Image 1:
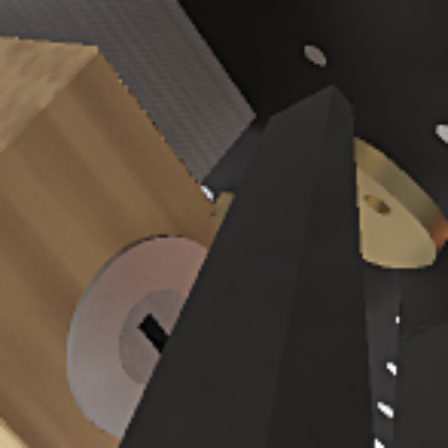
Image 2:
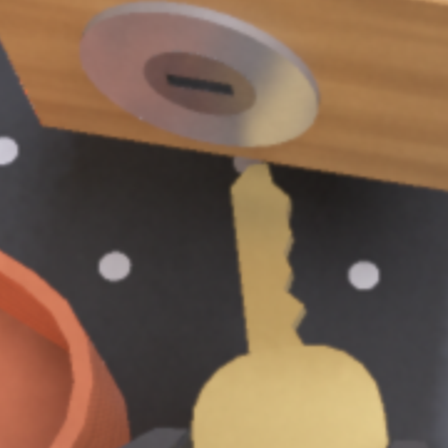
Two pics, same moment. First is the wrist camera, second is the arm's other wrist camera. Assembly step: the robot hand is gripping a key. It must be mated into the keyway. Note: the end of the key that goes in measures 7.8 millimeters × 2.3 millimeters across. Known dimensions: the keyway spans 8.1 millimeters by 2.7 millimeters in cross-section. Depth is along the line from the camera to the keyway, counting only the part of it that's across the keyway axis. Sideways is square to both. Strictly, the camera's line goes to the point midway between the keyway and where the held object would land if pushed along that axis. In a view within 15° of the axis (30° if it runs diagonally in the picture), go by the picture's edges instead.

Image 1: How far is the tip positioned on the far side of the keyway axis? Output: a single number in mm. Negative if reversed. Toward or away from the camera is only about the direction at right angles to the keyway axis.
4
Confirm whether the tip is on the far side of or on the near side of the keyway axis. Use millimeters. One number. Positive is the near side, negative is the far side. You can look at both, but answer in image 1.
-4
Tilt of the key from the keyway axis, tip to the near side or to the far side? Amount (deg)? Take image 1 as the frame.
15° to the far side
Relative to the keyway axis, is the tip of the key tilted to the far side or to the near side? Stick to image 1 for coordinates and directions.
Far side
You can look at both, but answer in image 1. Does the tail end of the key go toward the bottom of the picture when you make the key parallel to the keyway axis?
Yes
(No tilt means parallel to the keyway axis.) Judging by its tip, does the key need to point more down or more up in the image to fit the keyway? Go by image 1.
up
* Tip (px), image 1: (218, 216)
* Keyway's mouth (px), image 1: (158, 337)
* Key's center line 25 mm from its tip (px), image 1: (299, 205)
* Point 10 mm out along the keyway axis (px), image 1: (199, 351)
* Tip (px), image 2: (259, 168)
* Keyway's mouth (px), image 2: (200, 84)
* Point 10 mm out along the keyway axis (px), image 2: (182, 155)
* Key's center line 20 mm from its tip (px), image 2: (275, 302)
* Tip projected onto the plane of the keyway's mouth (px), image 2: (260, 165)
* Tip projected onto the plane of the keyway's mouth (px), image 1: (216, 215)
